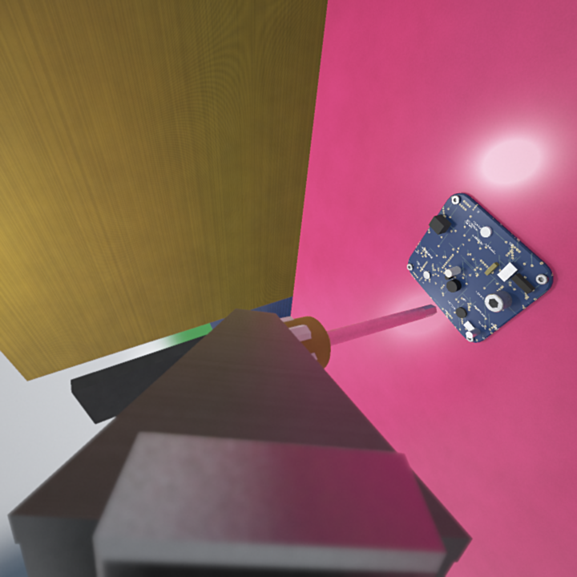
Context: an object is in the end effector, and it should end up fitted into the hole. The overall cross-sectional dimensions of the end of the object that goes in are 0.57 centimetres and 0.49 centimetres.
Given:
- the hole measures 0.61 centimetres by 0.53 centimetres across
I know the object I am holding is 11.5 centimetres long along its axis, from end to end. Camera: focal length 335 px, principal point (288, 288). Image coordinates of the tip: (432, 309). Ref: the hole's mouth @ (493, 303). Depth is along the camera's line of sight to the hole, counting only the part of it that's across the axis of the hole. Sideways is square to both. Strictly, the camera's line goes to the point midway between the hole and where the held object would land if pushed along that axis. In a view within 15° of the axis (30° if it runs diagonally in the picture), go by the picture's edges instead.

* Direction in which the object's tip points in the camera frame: [0.80, -0.11, 0.59]
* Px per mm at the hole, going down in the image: 1.9
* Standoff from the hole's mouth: 45.0 mm
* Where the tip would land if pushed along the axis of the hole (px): (492, 284)
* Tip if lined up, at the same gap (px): (433, 329)
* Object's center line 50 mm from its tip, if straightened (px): (347, 344)
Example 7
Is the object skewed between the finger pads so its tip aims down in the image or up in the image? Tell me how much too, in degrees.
0°
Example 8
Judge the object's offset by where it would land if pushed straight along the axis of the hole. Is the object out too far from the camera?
No
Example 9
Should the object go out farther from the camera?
Yes
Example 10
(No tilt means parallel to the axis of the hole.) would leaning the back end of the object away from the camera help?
yes
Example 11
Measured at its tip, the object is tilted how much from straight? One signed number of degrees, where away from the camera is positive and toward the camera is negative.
+16°
